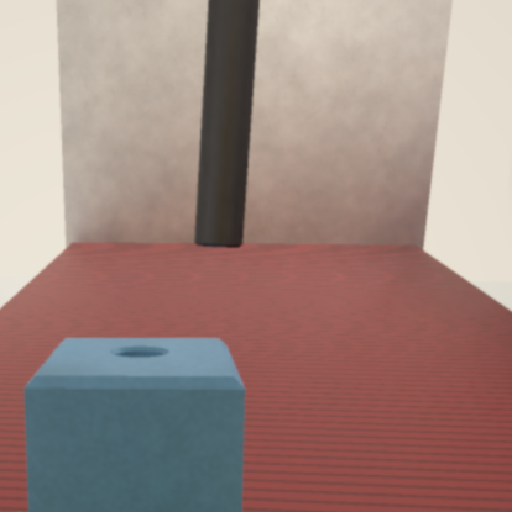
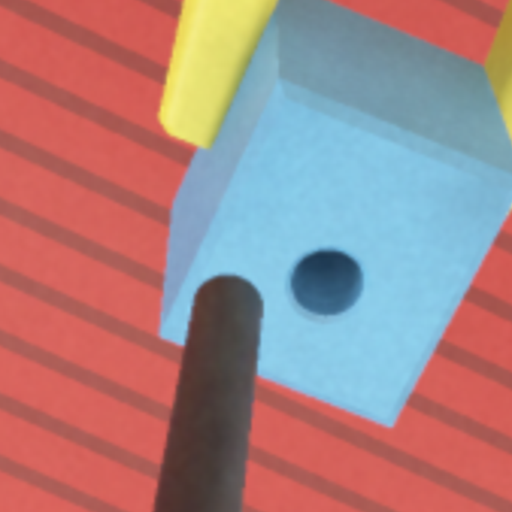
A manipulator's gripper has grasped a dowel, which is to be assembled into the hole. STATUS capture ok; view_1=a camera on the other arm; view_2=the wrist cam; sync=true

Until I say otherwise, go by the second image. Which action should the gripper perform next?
Tilt the dowel's back end 3° right, pivoting on its tip. Shift the dowel 7.9 mm right and 4.1 mm to the far side. Then slide it straight in.

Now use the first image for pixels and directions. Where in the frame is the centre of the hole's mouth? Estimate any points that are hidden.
[139, 351]

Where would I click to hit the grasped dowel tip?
[218, 246]

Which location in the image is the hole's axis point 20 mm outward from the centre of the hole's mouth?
[138, 175]

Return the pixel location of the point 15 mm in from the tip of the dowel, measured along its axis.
[227, 107]

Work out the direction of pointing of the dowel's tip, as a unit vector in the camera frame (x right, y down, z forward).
[-0.04, 0.98, 0.19]

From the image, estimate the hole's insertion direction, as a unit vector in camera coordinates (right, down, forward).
[0.01, 0.98, 0.21]

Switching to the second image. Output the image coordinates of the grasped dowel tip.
[228, 304]

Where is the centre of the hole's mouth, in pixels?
[327, 285]

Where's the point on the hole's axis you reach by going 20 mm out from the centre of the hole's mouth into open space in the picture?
[337, 396]

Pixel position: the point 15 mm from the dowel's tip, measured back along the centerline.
[214, 394]

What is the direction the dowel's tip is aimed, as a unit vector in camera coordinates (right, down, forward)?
[0.12, -0.44, 0.89]

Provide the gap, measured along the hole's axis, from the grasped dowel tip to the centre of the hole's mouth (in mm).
12.1

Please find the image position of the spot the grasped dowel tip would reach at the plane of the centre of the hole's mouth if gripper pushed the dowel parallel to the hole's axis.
[229, 243]

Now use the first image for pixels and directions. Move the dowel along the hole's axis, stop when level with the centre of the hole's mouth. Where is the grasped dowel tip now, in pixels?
[216, 352]
